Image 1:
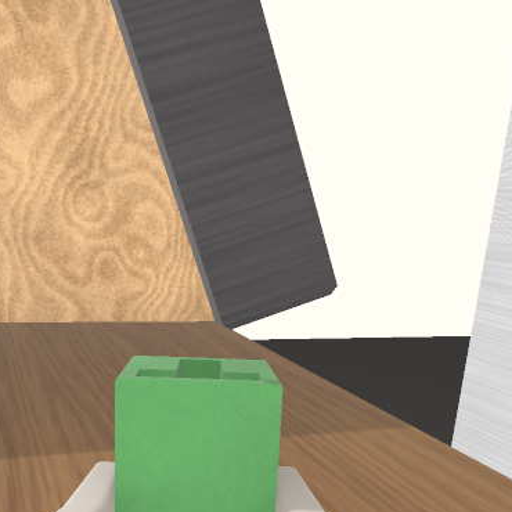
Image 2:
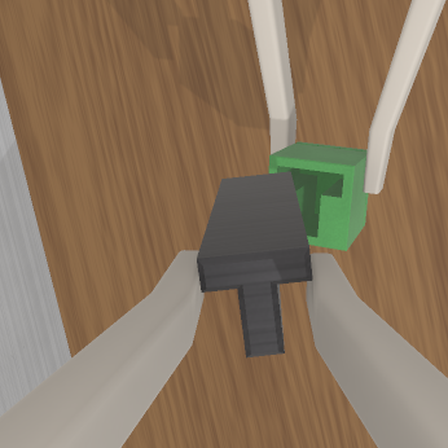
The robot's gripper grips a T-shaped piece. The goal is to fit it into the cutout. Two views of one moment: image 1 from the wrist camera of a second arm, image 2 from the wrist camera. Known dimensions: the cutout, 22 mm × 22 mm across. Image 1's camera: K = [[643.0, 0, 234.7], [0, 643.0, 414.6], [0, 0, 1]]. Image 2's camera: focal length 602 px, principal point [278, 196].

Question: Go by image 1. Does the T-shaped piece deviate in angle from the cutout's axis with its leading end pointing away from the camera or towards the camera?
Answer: Away
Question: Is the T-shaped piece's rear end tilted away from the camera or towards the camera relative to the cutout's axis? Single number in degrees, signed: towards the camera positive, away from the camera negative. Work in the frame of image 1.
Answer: 3
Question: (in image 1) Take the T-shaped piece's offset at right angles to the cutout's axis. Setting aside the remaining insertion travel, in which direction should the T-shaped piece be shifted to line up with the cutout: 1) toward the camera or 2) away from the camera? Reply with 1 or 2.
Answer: 1
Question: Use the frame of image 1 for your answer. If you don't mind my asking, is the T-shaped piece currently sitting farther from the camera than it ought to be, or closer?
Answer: farther
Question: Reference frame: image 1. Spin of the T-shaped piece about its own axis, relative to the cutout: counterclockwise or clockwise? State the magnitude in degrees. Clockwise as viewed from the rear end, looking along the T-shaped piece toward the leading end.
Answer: 10° counterclockwise
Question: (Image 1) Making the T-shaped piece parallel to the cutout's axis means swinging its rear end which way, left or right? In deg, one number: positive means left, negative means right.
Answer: -20
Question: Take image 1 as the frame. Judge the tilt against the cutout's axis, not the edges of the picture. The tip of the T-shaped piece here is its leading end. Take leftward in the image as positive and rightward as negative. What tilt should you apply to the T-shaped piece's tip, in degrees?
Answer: 20°
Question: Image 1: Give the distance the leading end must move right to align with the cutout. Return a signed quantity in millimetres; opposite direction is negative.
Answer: -12
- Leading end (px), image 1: [266, 309]
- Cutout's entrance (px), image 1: [200, 368]
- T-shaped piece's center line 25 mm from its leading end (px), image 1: [225, 173]
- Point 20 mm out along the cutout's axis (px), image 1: [203, 259]
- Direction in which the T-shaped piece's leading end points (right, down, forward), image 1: [0.30, 0.92, 0.26]
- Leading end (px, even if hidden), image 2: [260, 207]
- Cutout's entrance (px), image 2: [307, 203]
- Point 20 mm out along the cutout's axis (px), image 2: [288, 219]
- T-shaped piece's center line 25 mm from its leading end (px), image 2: [259, 230]
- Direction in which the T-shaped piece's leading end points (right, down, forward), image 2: [-0.03, -0.23, 0.97]
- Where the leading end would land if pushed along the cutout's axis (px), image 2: [272, 199]
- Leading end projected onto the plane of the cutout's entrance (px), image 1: [263, 370]
